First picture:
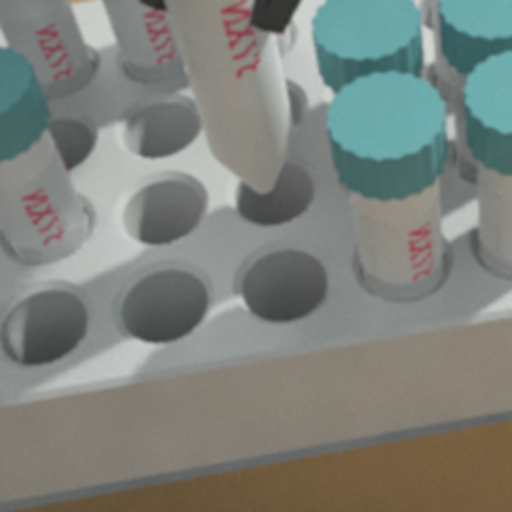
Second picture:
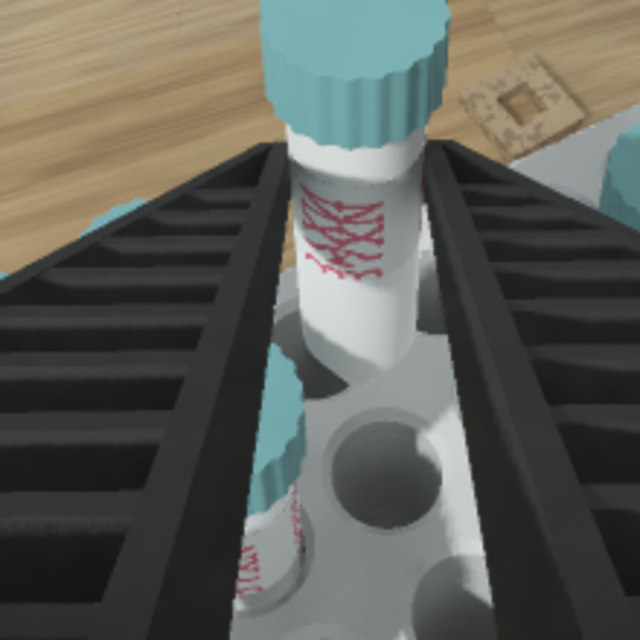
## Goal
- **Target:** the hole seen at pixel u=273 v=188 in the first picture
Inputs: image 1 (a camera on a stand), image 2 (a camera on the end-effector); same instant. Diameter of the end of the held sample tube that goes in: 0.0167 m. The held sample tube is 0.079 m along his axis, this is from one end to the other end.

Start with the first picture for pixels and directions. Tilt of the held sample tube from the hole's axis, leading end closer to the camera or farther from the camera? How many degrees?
0.0 deg
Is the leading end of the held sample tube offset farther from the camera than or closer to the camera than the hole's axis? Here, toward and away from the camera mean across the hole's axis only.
Closer
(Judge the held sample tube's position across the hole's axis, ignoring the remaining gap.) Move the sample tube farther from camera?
Yes
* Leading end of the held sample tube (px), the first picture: (263, 185)
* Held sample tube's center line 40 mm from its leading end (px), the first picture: (227, 42)
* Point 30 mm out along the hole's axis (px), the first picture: (250, 92)
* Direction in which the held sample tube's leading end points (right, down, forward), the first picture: [0.07, 0.66, 0.74]
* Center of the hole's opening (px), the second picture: (386, 468)
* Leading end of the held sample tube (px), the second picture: (359, 375)
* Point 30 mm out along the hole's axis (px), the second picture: (388, 371)
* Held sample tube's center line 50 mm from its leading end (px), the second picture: (356, 174)
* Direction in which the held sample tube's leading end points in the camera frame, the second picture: [0.01, 0.71, 0.70]
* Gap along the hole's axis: 13.0 mm
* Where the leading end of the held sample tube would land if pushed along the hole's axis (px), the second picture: (360, 415)
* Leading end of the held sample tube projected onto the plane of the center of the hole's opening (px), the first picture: (273, 224)
